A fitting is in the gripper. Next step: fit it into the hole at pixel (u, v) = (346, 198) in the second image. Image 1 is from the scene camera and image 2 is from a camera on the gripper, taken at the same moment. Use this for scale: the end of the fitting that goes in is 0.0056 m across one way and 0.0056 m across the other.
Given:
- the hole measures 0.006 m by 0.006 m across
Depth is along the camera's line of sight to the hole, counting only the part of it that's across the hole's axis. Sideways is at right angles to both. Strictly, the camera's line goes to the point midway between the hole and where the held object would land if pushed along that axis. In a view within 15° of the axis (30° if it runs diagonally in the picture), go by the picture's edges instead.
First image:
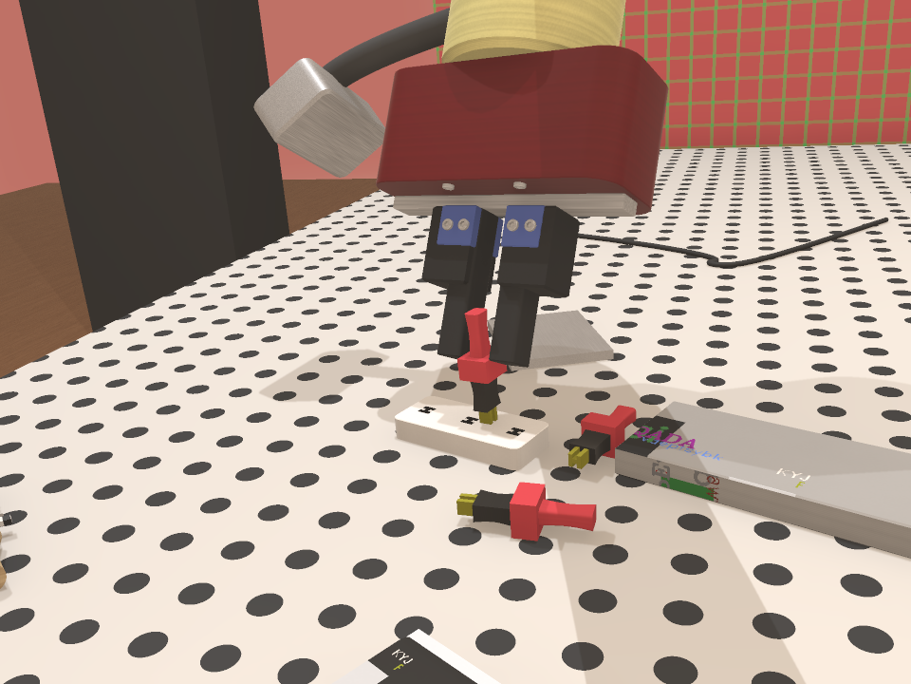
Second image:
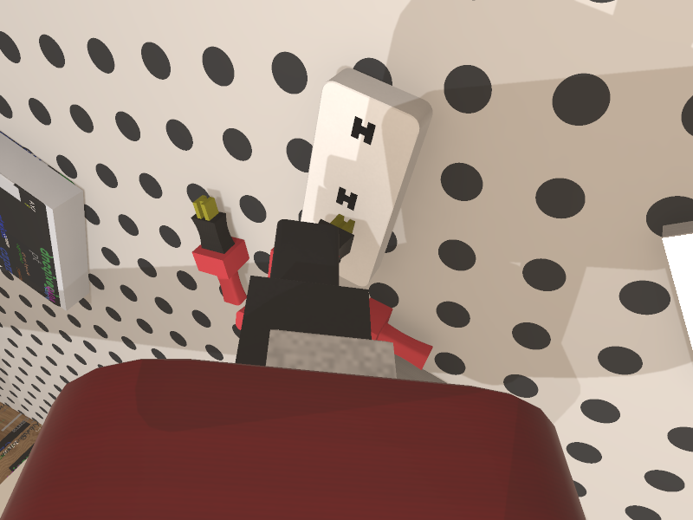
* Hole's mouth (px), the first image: (469,420)
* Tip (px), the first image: (488,421)
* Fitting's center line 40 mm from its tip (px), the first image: (478,331)
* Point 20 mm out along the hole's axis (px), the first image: (466,377)
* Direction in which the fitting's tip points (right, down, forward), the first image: [0.12, 0.94, 0.32]
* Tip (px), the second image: (345,224)
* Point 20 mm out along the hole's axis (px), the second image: (312,237)
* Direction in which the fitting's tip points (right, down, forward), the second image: [0.45, -0.55, 0.70]
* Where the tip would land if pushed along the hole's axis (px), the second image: (346,223)
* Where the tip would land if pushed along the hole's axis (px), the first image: (489,422)

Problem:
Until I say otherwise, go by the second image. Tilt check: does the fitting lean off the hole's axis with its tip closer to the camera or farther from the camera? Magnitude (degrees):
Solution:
Farther, 3 degrees

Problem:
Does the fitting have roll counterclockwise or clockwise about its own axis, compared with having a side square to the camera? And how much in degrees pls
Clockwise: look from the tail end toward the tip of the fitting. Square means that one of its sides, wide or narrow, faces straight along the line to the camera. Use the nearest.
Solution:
Counterclockwise, 23 degrees

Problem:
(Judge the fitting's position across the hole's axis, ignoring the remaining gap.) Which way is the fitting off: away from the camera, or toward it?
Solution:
away

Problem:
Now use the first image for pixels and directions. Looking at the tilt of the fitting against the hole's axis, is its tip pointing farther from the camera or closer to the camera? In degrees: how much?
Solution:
Closer, 1 degree

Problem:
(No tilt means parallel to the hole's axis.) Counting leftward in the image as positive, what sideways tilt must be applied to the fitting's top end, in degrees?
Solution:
-3°

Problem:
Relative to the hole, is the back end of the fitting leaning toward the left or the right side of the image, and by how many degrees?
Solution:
Toward the left side, 3 degrees
